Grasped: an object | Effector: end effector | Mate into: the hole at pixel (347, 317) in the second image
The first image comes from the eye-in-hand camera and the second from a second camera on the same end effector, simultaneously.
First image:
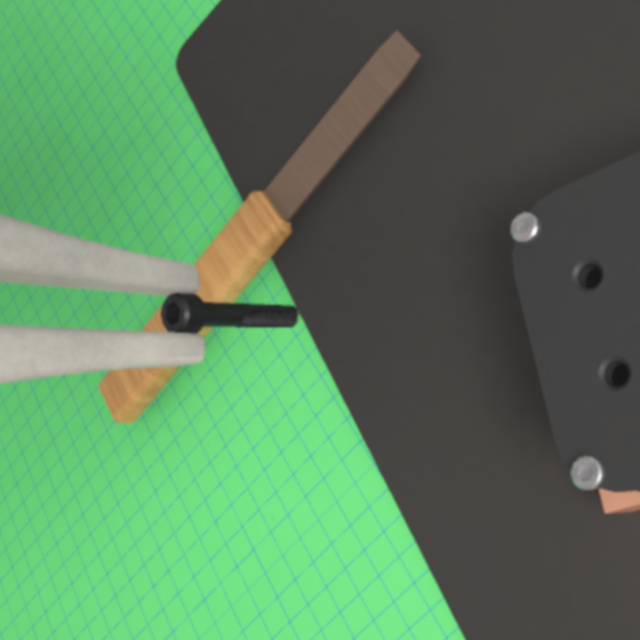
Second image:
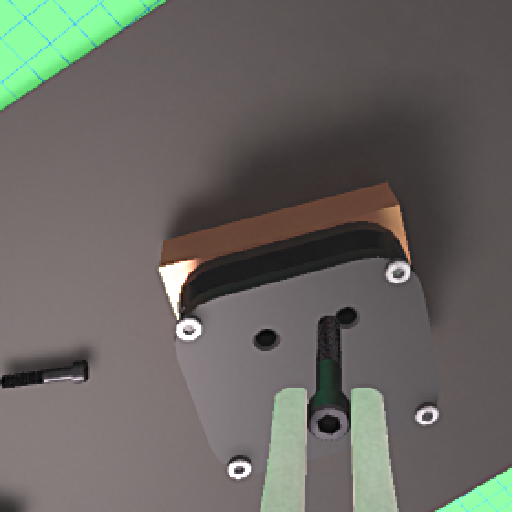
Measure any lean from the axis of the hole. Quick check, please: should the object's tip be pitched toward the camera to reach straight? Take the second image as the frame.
Yes

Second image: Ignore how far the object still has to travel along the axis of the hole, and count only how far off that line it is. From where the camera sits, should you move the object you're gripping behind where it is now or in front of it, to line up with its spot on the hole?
Behind

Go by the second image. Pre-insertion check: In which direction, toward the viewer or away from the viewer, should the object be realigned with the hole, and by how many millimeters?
Away from the viewer, 36.4 mm

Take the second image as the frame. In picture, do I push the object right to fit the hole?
Yes

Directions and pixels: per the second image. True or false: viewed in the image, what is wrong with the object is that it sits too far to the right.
False

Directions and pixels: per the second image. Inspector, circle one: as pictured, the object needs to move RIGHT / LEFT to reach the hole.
Right

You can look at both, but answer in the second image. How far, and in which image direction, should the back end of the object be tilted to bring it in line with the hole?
8° to the right
